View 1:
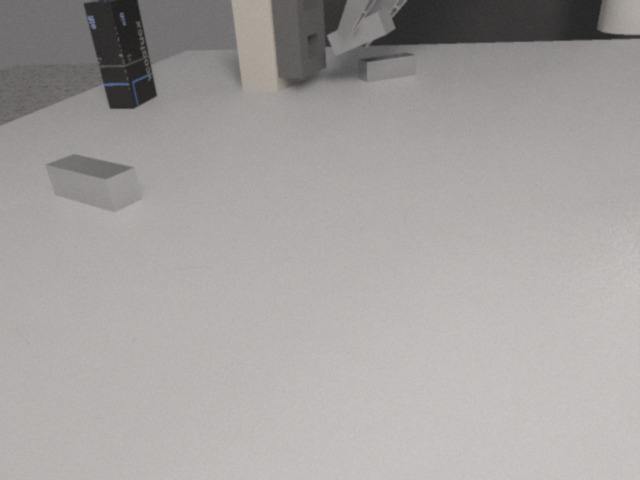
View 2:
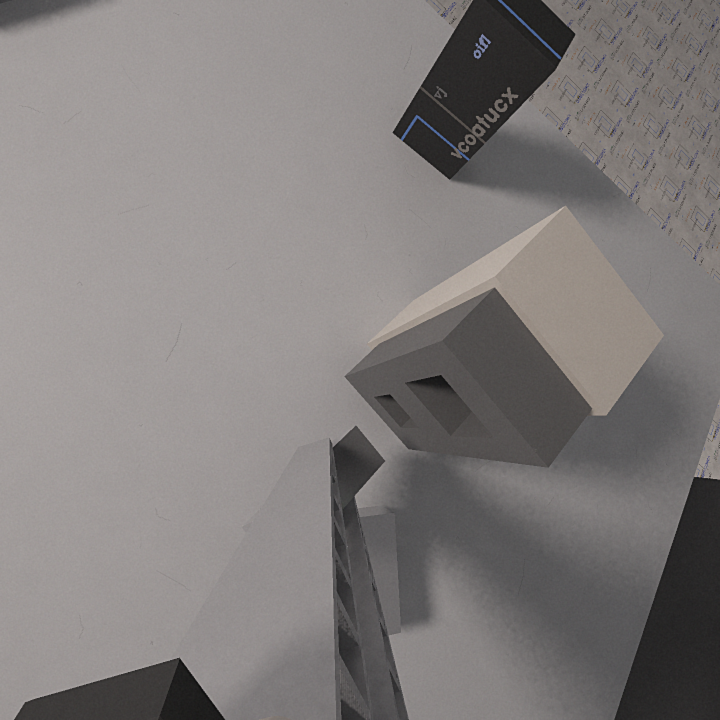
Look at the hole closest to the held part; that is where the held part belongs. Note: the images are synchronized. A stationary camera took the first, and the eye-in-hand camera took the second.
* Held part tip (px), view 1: (336, 42)
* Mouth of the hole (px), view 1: (313, 45)
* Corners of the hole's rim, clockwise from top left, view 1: (307, 36), (317, 32), (318, 55), (308, 59)
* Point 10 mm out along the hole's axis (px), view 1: (323, 46)
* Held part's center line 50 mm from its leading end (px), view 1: (386, 20)
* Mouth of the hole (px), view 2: (395, 411)
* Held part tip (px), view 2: (359, 449)
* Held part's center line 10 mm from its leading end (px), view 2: (343, 465)
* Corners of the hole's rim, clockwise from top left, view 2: (373, 396), (390, 394), (419, 428), (400, 427)
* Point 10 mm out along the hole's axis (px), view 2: (379, 428)
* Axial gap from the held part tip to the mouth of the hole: 0.023 m
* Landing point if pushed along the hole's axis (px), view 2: (397, 409)
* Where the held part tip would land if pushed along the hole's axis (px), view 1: (312, 42)
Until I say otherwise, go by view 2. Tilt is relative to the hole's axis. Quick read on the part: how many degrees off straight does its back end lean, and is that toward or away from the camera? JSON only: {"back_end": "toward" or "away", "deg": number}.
{"back_end": "toward", "deg": 22}
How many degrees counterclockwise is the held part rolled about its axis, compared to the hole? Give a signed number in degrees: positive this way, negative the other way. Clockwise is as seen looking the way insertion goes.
6
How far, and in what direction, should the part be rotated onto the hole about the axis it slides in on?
6 degrees clockwise
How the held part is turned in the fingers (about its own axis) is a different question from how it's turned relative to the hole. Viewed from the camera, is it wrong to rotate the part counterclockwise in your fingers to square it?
Yes
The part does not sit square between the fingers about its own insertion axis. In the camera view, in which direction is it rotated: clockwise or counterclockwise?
Counterclockwise
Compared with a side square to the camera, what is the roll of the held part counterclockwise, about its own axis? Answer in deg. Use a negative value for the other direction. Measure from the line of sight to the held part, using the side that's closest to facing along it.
-10
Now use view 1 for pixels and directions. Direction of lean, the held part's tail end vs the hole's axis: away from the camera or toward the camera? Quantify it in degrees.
Toward, 10°
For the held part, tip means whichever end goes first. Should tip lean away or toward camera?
toward
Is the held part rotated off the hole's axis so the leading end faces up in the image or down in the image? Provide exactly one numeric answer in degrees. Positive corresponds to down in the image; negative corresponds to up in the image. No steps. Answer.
20
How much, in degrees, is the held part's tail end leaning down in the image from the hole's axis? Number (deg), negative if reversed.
-20
